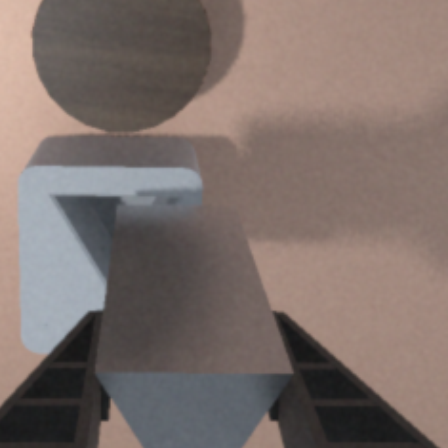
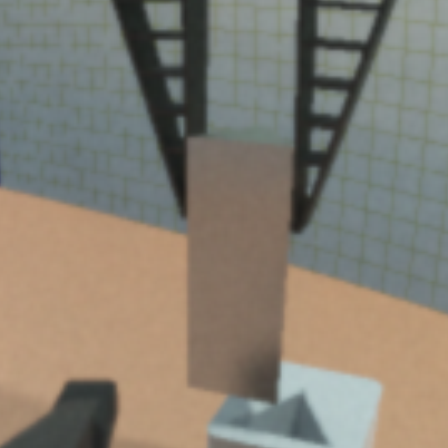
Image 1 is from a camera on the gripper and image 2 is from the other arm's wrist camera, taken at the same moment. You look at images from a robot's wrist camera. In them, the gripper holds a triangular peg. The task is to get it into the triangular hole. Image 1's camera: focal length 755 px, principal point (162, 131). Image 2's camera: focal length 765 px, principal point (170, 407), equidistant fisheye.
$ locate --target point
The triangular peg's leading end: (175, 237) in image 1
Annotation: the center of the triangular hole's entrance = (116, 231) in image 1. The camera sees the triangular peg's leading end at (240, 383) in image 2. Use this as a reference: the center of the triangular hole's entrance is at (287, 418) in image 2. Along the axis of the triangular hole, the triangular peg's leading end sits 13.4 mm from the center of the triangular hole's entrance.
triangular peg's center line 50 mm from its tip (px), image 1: (183, 315)
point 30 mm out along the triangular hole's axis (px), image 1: (111, 270)
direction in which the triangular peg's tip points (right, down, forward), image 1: [-0.01, -0.22, 0.98]
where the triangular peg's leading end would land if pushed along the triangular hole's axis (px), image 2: (239, 413)
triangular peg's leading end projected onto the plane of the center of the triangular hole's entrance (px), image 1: (174, 221)
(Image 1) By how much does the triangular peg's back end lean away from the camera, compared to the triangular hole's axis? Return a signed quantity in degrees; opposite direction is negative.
0
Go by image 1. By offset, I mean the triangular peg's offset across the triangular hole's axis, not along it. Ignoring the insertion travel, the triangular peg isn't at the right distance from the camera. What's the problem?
It's too close to the camera.
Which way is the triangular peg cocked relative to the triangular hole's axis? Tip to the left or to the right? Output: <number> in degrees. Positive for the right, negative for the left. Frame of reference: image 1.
0
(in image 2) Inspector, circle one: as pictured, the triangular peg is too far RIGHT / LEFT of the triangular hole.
Left
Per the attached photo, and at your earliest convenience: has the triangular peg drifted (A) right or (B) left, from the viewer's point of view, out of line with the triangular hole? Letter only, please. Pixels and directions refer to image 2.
B
